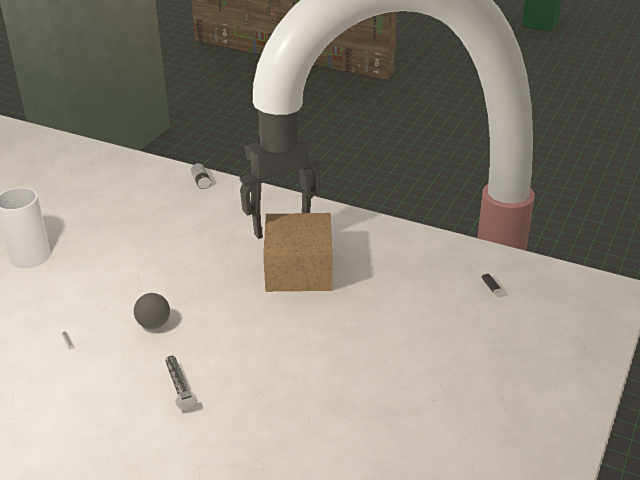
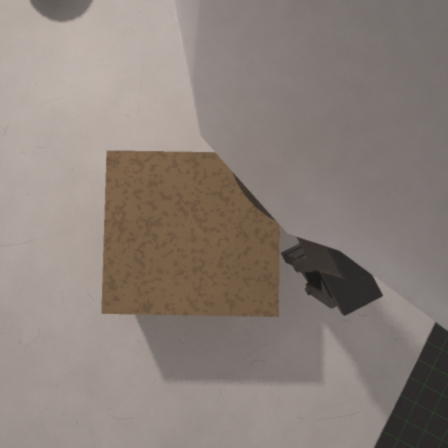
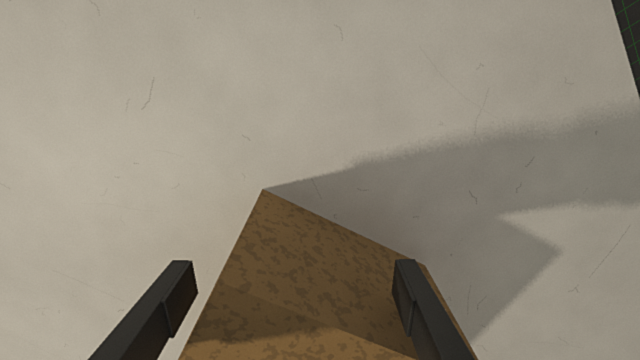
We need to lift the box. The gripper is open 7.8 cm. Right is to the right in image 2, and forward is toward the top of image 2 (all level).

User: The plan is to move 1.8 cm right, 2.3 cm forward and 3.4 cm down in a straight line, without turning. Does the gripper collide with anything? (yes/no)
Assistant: no
